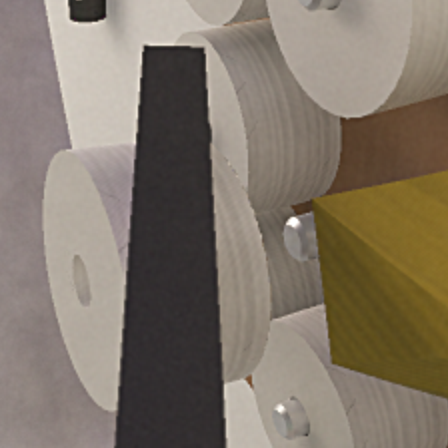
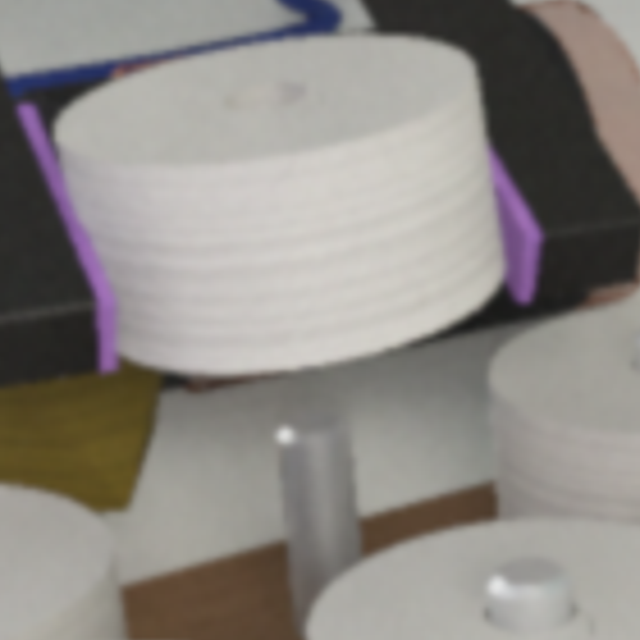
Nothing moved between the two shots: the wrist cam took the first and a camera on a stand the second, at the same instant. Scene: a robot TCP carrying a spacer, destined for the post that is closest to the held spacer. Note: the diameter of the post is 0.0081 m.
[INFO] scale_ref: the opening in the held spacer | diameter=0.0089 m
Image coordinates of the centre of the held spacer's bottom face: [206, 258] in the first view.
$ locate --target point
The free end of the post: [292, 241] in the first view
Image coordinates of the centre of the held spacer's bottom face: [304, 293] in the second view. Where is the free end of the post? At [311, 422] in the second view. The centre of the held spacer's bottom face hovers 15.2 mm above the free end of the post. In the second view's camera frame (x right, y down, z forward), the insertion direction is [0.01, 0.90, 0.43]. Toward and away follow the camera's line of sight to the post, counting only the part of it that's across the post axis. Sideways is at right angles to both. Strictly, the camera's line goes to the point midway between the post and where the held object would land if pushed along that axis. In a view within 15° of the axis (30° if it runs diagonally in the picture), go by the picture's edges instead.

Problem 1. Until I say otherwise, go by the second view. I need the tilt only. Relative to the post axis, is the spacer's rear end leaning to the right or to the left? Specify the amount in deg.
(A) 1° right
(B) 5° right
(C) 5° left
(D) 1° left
C
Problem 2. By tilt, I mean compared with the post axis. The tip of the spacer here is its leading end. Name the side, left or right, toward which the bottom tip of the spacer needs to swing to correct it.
left
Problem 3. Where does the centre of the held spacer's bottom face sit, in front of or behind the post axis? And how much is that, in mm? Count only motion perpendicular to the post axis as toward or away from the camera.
in front, 1 mm
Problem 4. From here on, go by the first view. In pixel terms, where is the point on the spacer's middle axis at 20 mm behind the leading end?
[91, 280]
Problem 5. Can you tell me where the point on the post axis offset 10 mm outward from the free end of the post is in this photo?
[239, 256]
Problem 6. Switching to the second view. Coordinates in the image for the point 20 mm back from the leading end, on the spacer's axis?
[269, 112]
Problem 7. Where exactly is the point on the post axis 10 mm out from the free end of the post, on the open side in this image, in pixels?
[303, 335]
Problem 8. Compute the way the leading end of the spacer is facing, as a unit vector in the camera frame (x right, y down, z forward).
[0.09, 0.89, 0.45]
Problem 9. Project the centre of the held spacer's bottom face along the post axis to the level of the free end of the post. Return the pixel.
[317, 426]
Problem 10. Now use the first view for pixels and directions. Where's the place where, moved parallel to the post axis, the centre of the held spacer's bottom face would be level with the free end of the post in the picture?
[287, 236]
